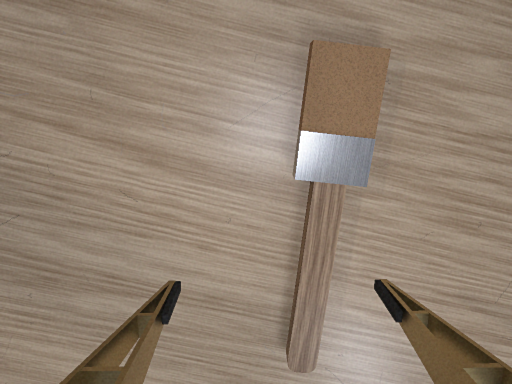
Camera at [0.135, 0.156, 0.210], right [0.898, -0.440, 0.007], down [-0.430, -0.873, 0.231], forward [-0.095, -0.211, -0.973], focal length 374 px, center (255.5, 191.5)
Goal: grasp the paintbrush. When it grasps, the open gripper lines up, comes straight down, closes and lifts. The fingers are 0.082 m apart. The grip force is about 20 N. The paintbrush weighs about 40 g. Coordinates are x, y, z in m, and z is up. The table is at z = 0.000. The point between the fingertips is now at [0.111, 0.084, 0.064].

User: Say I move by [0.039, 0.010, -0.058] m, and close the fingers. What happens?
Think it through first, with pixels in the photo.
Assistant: Open fingertips: [252, 193] and [398, 193]
Their height above the table: 0.006 m
Way in: clear.
The fingers overlap it by 0.006 m from their tips.
Width at the pads: 0.018 m
Once gripped, the pads press on it about 5° from head-on.
Weight: about 40 g
Center of mass: [326, 193], 0.001 m horizontally from the middle of where it's gripped
The pads can hold that.
Answer: It's held firmly, and lifts cleanly.

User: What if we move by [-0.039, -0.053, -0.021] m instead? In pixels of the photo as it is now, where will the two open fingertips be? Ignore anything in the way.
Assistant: [172, 379] and [330, 378]

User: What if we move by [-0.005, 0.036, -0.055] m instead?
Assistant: [160, 186] and [309, 185]
